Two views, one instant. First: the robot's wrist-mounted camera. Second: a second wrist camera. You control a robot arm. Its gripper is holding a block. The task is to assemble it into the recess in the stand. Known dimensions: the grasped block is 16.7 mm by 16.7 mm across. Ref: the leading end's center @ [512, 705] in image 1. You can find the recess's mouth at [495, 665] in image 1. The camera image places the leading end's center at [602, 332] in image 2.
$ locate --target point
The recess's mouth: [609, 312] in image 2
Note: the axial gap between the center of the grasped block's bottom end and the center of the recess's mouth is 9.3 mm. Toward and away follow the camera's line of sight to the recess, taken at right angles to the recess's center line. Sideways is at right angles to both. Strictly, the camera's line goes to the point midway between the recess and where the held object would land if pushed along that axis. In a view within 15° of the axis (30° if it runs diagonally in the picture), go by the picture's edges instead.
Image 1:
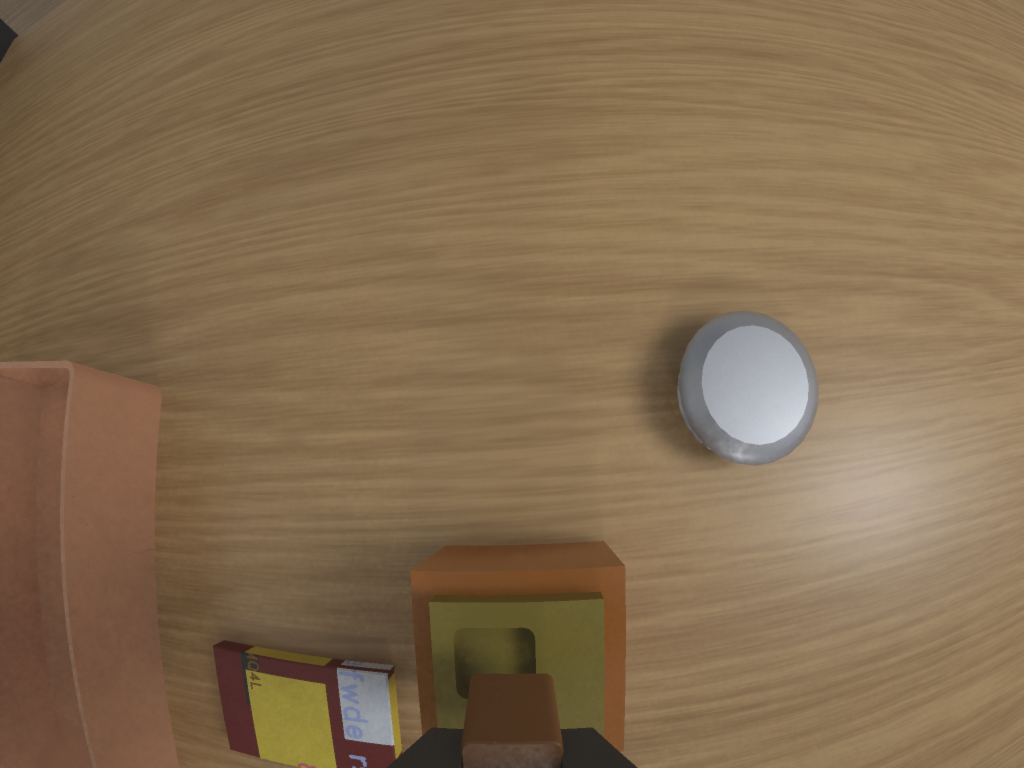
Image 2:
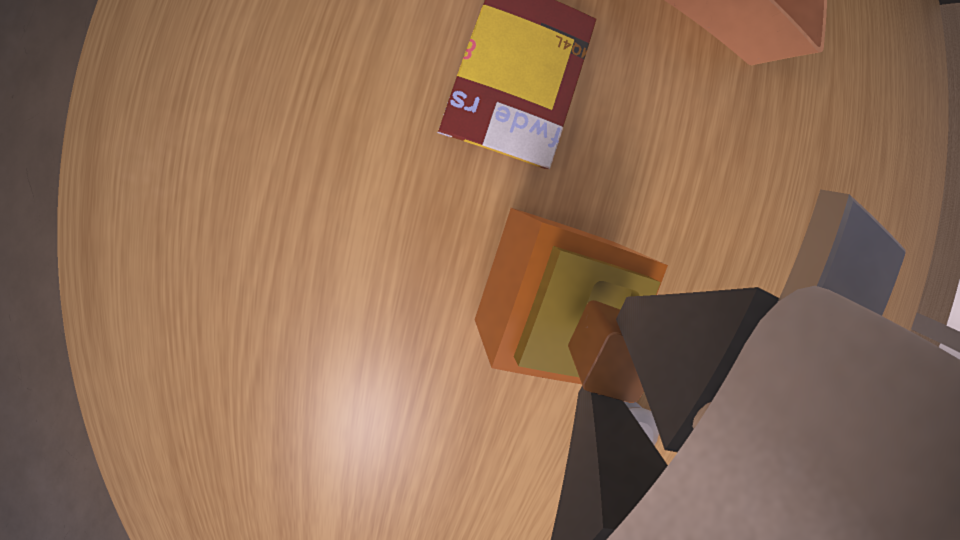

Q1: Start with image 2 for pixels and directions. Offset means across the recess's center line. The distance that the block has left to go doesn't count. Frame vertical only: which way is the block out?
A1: Toward the bottom
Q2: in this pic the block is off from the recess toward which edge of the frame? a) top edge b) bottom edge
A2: b
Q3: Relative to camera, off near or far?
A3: Near
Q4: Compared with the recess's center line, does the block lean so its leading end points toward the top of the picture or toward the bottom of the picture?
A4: up
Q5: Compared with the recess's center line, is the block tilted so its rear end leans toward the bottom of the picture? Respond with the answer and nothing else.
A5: yes
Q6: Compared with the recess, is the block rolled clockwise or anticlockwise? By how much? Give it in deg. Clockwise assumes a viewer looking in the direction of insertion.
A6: clockwise, 2°
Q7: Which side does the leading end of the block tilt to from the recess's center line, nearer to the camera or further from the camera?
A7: further
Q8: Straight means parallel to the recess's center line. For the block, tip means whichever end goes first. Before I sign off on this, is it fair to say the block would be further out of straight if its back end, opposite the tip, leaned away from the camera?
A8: No
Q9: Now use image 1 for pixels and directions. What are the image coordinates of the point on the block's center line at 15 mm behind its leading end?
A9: [512, 750]
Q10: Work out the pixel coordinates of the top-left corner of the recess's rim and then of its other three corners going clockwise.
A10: [452, 627], [534, 627], [536, 699], [457, 699]
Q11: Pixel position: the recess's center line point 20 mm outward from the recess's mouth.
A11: [484, 702]
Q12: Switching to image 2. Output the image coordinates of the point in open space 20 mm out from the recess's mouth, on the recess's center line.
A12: [641, 337]
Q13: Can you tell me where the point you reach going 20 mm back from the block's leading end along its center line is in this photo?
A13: [621, 365]
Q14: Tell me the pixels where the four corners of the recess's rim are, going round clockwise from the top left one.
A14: [596, 278], [641, 292], [621, 342], [575, 332]
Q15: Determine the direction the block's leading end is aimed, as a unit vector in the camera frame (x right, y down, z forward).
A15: [0.04, -0.25, 0.97]
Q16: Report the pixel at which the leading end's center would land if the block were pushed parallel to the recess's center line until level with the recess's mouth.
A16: [590, 320]
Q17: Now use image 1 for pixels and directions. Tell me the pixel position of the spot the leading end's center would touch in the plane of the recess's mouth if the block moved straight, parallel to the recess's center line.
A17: [514, 687]
